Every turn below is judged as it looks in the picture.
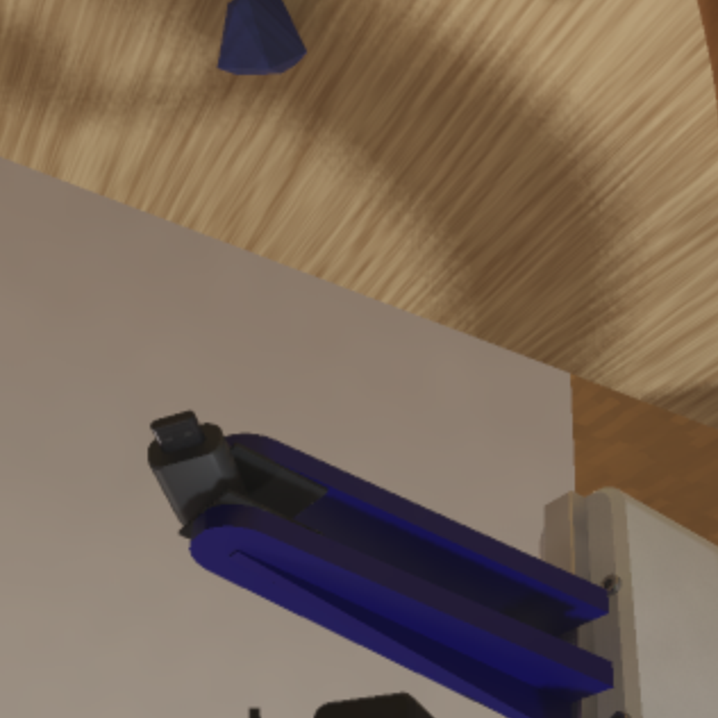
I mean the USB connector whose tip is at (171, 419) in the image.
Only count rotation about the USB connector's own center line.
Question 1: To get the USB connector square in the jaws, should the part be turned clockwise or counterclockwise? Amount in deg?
clockwise, 14.7°
